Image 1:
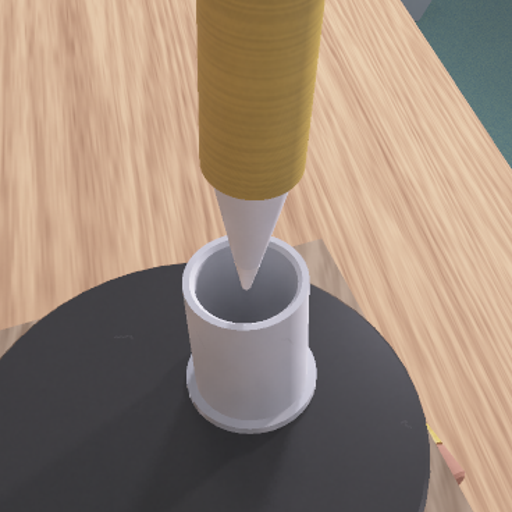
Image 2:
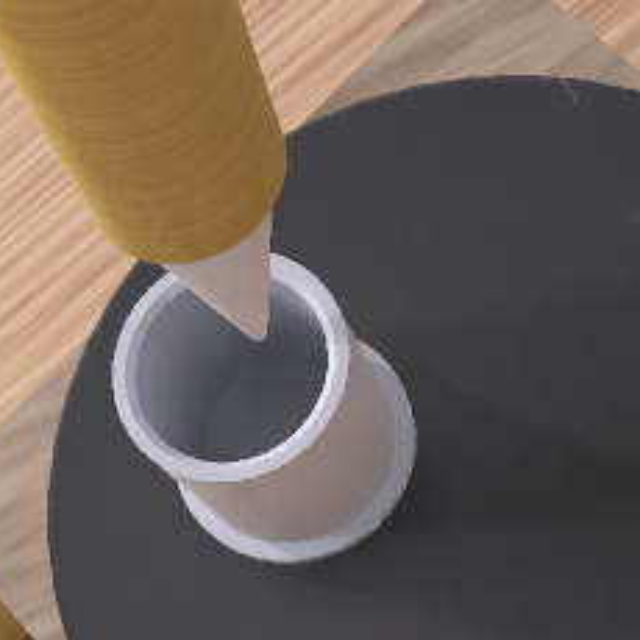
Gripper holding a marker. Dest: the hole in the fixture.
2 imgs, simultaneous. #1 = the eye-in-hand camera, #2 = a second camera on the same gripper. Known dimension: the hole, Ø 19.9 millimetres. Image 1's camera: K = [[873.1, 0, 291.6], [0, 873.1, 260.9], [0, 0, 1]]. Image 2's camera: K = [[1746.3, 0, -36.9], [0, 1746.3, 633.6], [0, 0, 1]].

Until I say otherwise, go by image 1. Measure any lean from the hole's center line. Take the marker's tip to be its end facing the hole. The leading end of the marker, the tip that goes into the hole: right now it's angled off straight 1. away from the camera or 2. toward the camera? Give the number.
1
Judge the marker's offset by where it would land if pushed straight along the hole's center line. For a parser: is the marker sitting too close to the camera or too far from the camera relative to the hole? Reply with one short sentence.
It is too close to the camera.
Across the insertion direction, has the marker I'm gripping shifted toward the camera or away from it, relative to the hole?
It has shifted toward the camera.
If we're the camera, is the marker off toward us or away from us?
toward us
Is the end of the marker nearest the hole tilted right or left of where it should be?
left
